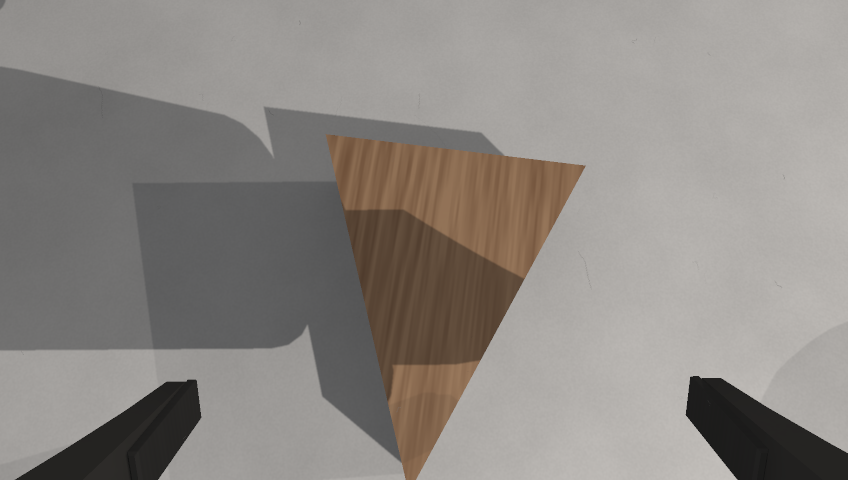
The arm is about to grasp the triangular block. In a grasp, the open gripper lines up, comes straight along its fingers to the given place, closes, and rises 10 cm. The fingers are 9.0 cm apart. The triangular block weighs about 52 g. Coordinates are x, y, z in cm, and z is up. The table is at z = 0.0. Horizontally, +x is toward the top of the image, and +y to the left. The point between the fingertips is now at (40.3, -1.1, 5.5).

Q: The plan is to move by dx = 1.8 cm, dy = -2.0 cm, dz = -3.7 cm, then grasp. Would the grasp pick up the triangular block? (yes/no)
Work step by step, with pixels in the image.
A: Open fingertips: (341, 326) and (692, 323)
Their height above the table: 1.7 cm
Way in: clear.
The fingers overlap it by 2.0 cm from their tips.
Width at the pads: 2.9 cm
Once gripped, the pads press on it about 20° from head-on.
Weight: about 52 g
Center of mass: (439, 267)
The pads can hold that.
Answer: yes

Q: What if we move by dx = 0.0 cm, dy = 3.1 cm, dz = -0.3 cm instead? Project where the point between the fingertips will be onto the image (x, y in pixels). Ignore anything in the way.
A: (279, 396)

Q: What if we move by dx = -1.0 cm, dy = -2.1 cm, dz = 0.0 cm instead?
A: (561, 453)
